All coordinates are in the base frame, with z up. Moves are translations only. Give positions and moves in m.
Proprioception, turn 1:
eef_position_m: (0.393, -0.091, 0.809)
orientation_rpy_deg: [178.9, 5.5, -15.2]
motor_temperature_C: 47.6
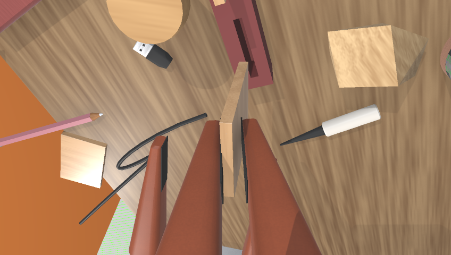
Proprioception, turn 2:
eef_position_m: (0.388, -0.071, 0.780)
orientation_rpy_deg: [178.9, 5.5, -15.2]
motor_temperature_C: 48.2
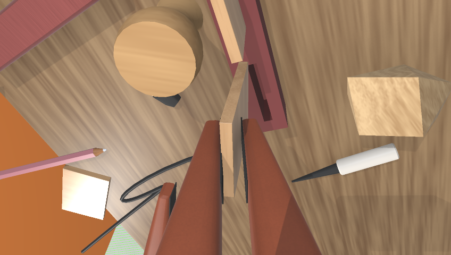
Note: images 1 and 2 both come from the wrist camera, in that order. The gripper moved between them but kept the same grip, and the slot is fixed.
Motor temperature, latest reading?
48.2 C
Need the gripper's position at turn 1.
(0.393, -0.091, 0.809)
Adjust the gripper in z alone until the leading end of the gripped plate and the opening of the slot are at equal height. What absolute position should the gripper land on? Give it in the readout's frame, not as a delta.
(0.388, -0.071, 0.775)
